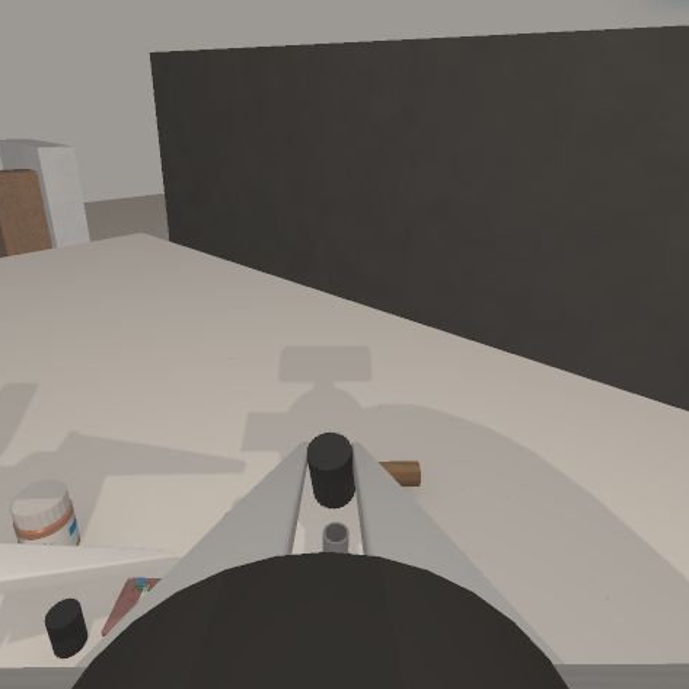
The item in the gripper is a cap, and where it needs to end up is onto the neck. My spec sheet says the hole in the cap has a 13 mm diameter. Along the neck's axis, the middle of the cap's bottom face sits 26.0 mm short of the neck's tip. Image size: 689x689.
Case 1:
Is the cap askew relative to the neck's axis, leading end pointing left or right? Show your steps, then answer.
Leading end at x=334, y=489
20 mm back along its center line: x=330, y=457
If it were straight, that would be at x=336, y=448
The difference has a component of 5.5 px left
At about 2.69 px/mm, that's 5.5 / 2.69 = 2.0 mm
Its top leans asin(2.0 / 20) = 6° that way, so its leading end points right
Answer: right
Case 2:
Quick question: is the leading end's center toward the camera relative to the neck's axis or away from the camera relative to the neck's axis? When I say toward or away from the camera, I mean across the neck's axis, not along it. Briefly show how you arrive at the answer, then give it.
Leading end at x=334, y=489, neck at x=336, y=532
Gap along the axis ≈ 26.0 mm
Pushed straight on, it lands at x=332, y=537
Its miss has a component of 5.1 px toward the camera
Scale that way ≈ 2.04 px/mm
Offset = 5.1 / 2.04 = 2.5 mm
Answer: toward
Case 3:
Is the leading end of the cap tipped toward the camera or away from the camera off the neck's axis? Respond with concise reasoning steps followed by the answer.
Leading end at x=334, y=489
20 mm back along its center line: x=330, y=457
If it were straight, that would be at x=336, y=448
The difference has a component of 8.5 px toward the camera
At about 1.84 px/mm, that's 8.5 / 1.84 = 4.6 mm
Its top leans asin(4.6 / 20) = 13° that way, so its leading end points away from the camera
Answer: away
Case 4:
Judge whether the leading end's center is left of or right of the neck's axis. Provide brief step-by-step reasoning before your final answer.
Leading end at x=334, y=489, neck at x=336, y=532
Gap along the axis ≈ 26.0 mm
Pushed straight on, it lands at x=332, y=537
Its miss has a component of 3.4 px left
Scale that way ≈ 2.4 px/mm
Offset = 3.4 / 2.4 = 1.4 mm
Answer: left
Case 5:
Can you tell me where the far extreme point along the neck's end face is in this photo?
x=336, y=521
